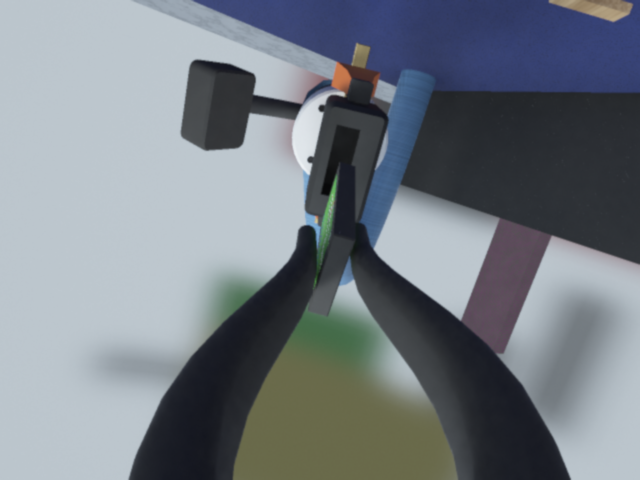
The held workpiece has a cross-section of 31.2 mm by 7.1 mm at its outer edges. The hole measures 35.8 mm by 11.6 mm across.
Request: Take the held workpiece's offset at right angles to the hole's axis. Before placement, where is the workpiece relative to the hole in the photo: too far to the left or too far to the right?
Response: It's too far to the left.
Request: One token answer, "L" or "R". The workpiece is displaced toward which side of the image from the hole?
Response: L
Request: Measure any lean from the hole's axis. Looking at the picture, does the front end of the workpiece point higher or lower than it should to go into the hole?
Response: higher
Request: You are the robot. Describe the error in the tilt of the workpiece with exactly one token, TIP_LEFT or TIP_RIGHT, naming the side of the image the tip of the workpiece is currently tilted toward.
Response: TIP_RIGHT
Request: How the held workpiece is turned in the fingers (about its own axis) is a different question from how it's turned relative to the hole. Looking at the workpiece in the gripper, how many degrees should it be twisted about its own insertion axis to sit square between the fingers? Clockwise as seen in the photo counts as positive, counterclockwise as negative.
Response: -18°
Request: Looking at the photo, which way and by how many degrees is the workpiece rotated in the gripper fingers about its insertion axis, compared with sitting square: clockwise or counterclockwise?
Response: clockwise, 18°
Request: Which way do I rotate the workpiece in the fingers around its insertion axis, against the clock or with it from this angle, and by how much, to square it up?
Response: Against the clock, 18°
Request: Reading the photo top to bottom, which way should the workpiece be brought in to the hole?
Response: Toward the top
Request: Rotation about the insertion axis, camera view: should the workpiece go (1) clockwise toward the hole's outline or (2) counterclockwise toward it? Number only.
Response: 2
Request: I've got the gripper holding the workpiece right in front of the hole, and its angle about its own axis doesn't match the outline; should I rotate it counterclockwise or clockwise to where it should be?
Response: Rotate it 3° counterclockwise.
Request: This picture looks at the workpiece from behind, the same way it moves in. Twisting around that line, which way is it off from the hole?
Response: Clockwise.
